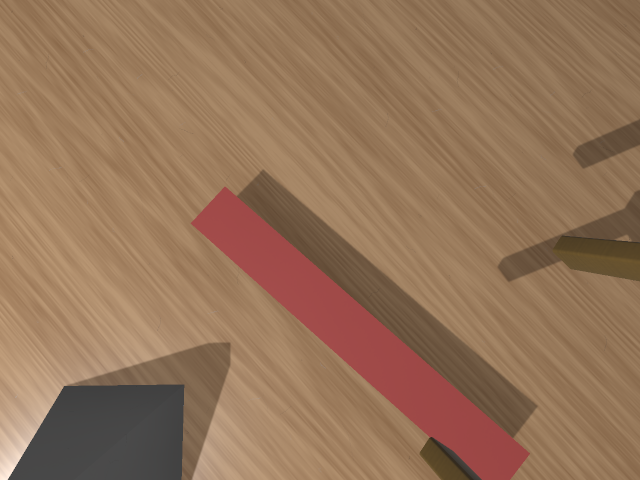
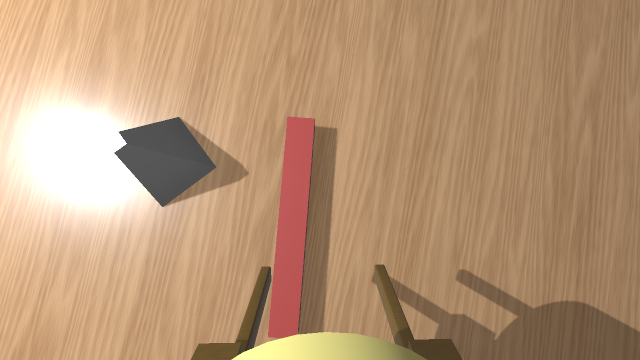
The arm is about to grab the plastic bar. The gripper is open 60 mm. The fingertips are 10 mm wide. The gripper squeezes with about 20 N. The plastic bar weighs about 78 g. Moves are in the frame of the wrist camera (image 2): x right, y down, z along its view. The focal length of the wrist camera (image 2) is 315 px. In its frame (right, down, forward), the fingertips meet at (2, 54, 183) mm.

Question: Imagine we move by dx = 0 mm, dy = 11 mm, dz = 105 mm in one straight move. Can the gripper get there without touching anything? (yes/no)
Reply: no

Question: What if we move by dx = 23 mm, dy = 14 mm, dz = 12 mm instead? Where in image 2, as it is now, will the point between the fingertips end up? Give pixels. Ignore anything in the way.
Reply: (359, 289)

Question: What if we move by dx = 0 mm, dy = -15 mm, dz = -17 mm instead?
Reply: (323, 253)

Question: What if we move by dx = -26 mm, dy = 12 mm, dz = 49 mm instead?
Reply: (287, 269)
